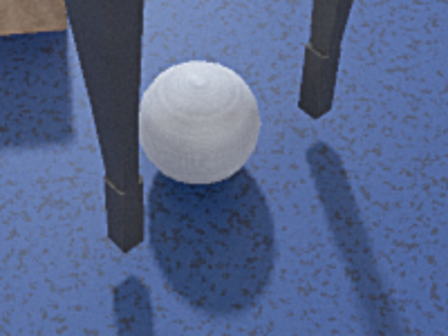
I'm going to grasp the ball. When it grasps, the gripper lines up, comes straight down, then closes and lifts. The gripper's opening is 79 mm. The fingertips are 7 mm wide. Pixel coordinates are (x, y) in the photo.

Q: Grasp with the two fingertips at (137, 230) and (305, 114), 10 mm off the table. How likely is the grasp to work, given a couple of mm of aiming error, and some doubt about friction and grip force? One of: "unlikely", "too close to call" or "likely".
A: too close to call
